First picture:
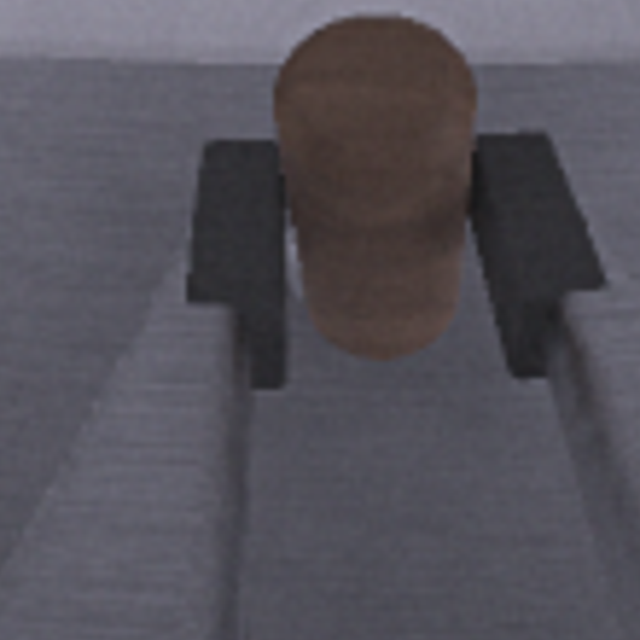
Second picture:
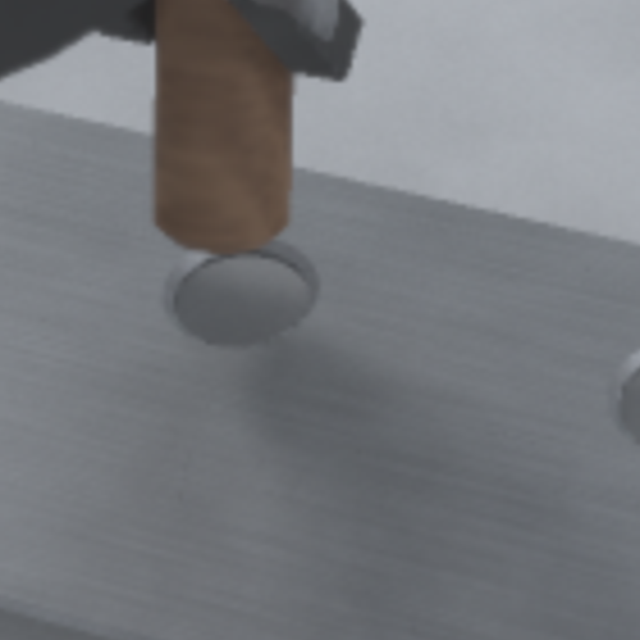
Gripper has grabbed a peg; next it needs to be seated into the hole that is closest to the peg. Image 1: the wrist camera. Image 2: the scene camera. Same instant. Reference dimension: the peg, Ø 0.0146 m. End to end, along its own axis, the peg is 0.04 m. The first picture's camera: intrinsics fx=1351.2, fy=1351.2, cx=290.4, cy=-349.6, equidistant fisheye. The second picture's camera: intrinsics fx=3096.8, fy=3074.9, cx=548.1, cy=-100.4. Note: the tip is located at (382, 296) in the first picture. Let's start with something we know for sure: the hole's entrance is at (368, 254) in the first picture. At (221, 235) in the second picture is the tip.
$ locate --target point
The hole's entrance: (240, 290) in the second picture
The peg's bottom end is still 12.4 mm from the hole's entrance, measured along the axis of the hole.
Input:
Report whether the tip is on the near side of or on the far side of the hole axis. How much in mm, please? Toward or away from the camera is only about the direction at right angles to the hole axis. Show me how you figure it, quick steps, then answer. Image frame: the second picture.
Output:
Tip at (221, 235), hole at (240, 290)
Gap along the axis ≈ 12.4 mm
Pushed straight in, it lands at (231, 317)
Its miss has a component of 25.8 px to the near side
Scale that way ≈ 6.42 px/mm
Offset = 25.8 / 6.42 = 4.0 mm
Answer: Near side, 4.0 mm

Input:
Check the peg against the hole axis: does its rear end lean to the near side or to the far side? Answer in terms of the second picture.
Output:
Far side

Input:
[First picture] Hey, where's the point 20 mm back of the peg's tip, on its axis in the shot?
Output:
(379, 207)

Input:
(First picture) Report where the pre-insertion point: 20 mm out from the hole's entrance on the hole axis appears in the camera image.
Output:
(379, 253)

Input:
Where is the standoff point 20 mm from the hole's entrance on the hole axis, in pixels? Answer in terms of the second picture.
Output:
(225, 156)

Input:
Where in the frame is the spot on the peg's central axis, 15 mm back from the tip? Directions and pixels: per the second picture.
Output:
(224, 102)

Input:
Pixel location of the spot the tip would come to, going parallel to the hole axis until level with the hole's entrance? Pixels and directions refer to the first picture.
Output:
(374, 293)

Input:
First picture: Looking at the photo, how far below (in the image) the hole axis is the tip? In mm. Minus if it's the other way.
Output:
4.2

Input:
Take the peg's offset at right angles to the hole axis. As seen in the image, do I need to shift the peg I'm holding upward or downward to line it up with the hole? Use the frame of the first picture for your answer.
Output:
upward
